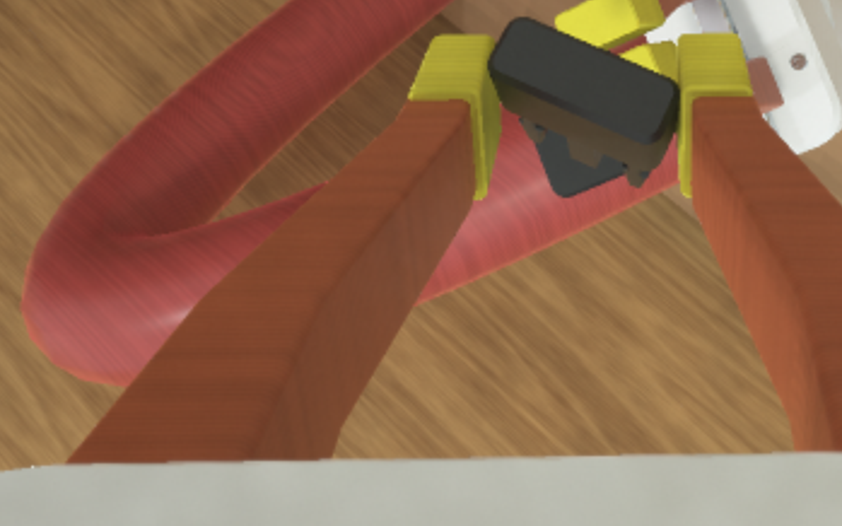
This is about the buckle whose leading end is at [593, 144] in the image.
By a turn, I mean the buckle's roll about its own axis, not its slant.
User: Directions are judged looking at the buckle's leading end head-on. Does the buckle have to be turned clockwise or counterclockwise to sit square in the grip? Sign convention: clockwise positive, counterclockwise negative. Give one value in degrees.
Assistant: 25
